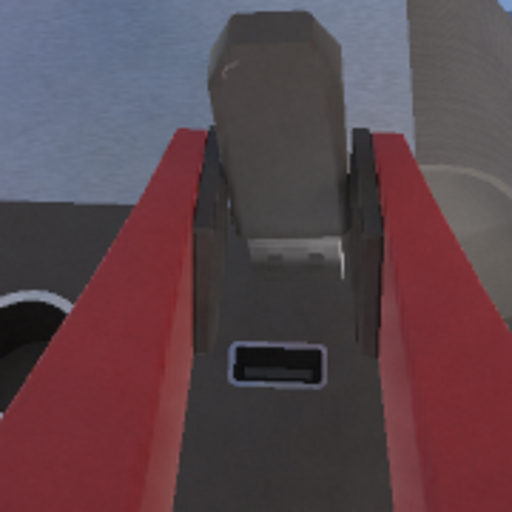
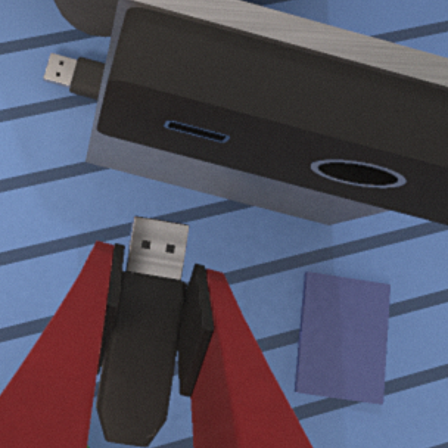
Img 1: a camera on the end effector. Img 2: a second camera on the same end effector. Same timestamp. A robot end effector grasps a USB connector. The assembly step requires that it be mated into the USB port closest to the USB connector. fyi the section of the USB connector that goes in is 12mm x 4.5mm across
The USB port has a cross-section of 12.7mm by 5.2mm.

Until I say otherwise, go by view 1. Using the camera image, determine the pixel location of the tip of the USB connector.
[298, 266]

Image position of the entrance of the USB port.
[278, 364]

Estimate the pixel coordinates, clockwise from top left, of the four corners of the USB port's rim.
[235, 346], [322, 349], [322, 384], [233, 380]

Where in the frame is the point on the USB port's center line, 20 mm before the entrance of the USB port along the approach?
[278, 299]

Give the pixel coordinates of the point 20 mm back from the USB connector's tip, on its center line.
[287, 176]

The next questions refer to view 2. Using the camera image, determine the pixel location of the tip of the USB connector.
[161, 220]

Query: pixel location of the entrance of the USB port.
[196, 131]

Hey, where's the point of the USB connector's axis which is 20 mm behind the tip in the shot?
[146, 313]

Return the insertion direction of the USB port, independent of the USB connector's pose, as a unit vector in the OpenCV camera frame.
[0.24, -0.95, 0.22]

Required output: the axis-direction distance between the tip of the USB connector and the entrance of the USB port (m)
0.0202

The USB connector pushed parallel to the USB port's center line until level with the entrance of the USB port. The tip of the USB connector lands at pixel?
[181, 133]

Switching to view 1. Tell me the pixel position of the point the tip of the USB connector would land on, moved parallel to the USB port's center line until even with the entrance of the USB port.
[296, 334]

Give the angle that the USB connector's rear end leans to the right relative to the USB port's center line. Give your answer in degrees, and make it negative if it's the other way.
-5

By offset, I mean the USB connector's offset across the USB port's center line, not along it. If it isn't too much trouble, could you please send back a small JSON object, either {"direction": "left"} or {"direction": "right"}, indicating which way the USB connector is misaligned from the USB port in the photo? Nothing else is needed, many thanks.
{"direction": "right"}

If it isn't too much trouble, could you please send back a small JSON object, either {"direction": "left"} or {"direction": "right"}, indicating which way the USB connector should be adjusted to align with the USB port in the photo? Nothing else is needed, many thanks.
{"direction": "left"}

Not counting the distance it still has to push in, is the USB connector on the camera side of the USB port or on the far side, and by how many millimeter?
On the far side, 4.7 mm.

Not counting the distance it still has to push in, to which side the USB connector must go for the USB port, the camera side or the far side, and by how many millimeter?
To the camera side, 4.7 mm.

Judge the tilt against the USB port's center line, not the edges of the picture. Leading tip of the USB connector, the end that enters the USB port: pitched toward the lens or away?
Toward the lens

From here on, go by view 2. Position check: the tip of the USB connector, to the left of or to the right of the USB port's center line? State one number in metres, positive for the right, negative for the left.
-0.0032

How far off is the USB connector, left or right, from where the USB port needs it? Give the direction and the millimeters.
3.2 mm left
